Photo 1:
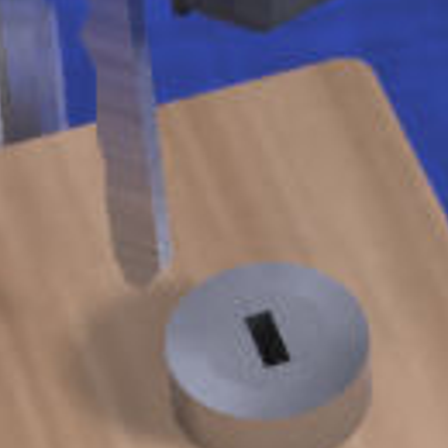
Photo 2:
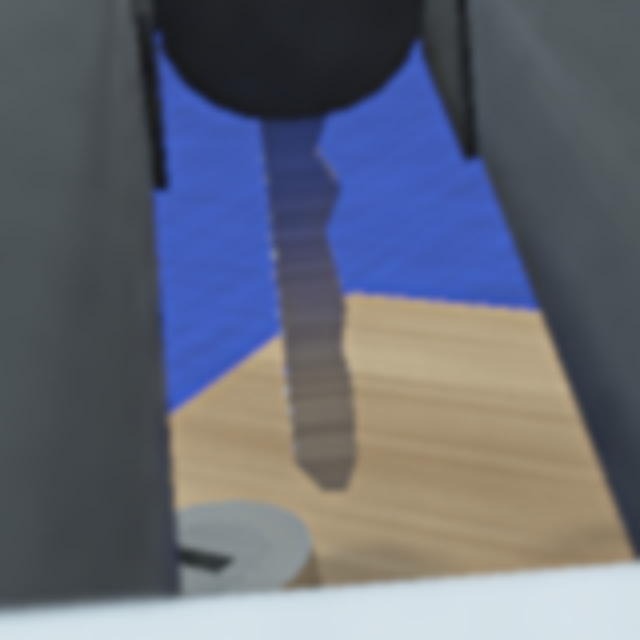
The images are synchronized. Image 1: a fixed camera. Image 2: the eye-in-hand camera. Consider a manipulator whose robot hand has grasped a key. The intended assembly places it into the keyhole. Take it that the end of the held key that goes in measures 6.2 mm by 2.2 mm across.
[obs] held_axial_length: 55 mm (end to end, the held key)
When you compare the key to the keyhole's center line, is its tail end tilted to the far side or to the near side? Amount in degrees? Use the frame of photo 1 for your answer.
Far side, 12°
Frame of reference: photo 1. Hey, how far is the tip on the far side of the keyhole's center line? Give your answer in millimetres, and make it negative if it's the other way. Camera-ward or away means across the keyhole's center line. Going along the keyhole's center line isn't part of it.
6
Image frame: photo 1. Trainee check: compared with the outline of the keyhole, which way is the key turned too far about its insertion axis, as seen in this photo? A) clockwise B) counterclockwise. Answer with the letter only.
B
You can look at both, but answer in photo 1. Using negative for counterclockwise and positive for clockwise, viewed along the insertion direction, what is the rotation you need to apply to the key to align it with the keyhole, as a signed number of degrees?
+41°
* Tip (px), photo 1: (142, 280)
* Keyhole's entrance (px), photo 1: (267, 339)
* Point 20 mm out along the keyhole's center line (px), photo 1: (256, 196)
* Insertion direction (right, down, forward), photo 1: [0.00, 0.63, 0.78]
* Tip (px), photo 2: (334, 483)
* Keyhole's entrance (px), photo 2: (197, 559)
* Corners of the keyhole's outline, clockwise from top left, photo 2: (157, 560), (177, 544), (237, 558), (218, 575)
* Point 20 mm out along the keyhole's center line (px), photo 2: (140, 335)
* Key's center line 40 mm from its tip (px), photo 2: (291, 41)
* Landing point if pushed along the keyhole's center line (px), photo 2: (343, 519)
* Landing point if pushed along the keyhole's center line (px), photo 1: (144, 303)
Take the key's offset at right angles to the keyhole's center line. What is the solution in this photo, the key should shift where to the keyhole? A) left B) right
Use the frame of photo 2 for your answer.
A
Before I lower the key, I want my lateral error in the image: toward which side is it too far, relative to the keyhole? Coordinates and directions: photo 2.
The right.
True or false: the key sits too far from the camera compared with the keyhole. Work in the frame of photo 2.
True
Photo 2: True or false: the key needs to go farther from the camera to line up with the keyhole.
False
